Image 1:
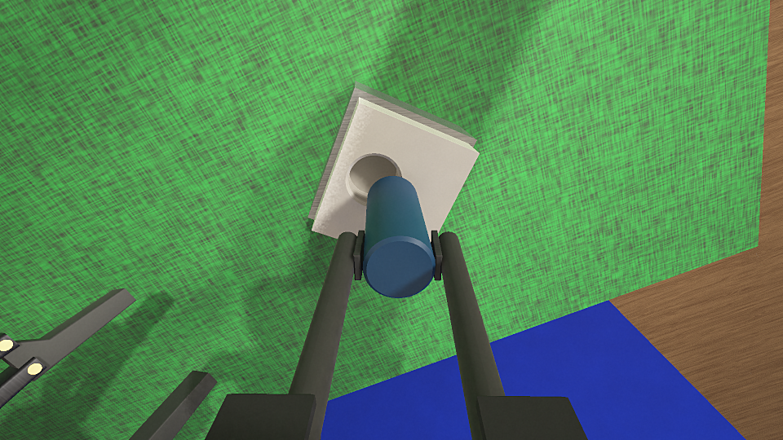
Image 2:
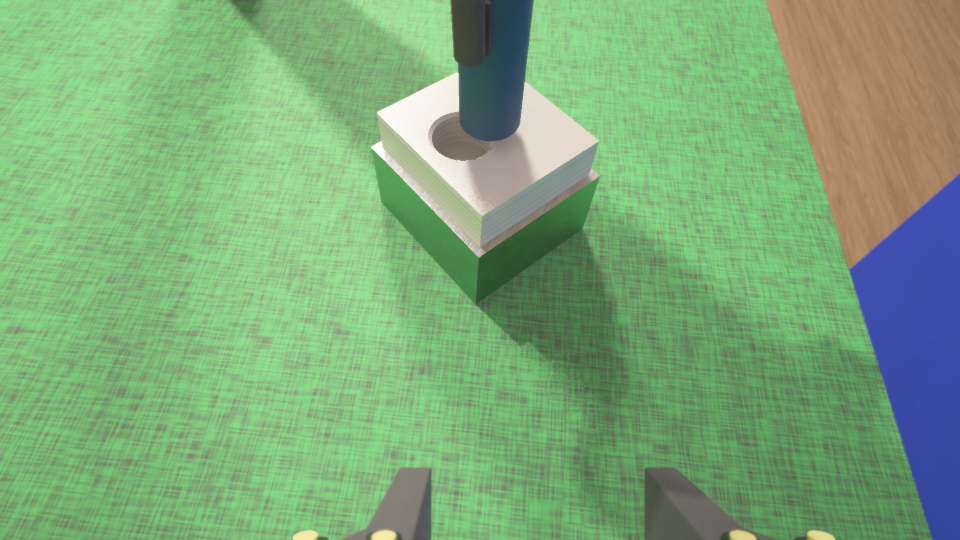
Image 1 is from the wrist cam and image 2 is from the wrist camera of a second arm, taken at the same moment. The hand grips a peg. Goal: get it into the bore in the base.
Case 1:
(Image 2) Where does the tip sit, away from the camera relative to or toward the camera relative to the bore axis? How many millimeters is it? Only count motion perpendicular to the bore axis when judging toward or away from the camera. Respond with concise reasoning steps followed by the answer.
Image 2: tip at [489, 120], bore at [462, 135]
Image 1: tip at [392, 198], bore at [374, 181]
Let g be the gap along the axis, d the offset away from image 2's camera, and s the offset to the right in image 2
s ≈ 11.4 mm
In image 2 it looks 6.5 mm out along the axis: 0.71 g + 0.7 d - 0.02 s = 6.5
In image 1 it looks 8.3 mm across the axis (right is positive): 0.94 d + 0.35 s = 8.3
Solving: g = 5.0 mm, d = 4.6 mm
Answer: away, 4.6 mm
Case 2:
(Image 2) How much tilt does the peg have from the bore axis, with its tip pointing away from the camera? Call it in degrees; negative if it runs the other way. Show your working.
Tip at [489, 120]
50 mm back along its center line: [494, 15]
If it were straight, that would be at [497, 11]
The difference has a component of 3.5 px toward the camera
At about 1.73 px/mm, that's 3.5 / 1.73 = 2.0 mm
Its back end leans asin(2.0 / 50) = 2° that way, so its tip points away from the camera
Answer: 2
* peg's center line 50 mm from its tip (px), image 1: [397, 245]
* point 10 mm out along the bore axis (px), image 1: [374, 187]
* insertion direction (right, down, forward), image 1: [-0.08, -0.42, 0.90]
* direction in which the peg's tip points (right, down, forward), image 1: [-0.04, -0.42, 0.91]
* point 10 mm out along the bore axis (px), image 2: [462, 117]
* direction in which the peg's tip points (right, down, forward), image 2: [-0.02, 0.49, 0.87]
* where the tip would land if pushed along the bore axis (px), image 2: [489, 129]
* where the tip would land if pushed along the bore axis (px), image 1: [391, 195]
